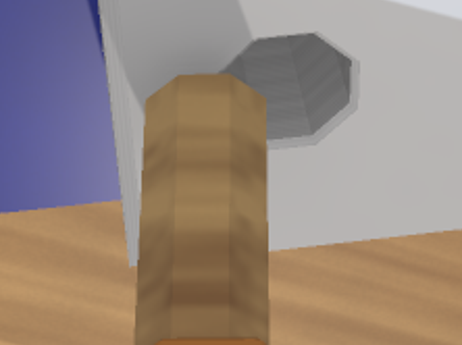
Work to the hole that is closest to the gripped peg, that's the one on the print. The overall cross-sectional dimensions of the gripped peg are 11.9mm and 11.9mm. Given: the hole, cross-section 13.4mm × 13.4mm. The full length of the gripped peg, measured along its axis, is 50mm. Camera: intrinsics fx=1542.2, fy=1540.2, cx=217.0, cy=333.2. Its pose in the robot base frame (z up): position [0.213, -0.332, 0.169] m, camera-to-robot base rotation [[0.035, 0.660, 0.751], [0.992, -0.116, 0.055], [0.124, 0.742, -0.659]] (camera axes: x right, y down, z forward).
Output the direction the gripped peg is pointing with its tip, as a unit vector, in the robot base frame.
[-0.12, 0.14, -0.98]
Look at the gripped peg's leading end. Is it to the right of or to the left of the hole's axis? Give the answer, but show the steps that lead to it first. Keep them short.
Tip at (206, 116), hole at (286, 93)
Gap along the axis ≈ 2.2 mm
Pushed straight in, it lands at (203, 101)
Its miss has a component of 82.8 px to the left
Scale that way ≈ 9.91 px/mm
Offset = 82.8 / 9.91 = 8.4 mm
=> Left
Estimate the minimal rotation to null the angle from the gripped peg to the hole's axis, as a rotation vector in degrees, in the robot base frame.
[-8, -7, 0]
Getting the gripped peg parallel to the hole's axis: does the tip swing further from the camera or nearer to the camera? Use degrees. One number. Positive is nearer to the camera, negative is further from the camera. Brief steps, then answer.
If it were straight, the gripped peg would be seen about 41° from end-on
It's seen about 48° from end-on
Its rear end leans 48 - 41 = 7° further from the camera, so its tip points nearer to the camera
=> -7
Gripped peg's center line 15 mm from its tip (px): (204, 234)
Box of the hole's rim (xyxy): [220, 38, 352, 144]
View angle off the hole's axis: 41 degrees
